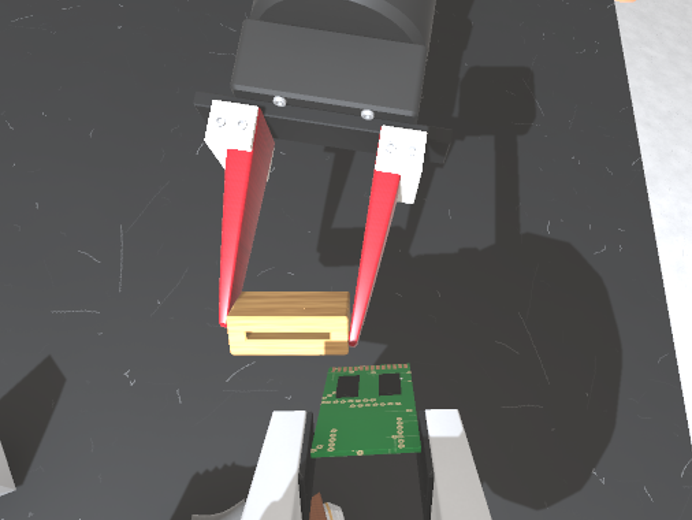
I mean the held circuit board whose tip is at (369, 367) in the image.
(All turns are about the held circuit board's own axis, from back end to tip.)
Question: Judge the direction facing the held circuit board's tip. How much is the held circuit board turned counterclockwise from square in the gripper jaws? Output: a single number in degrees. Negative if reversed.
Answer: -3
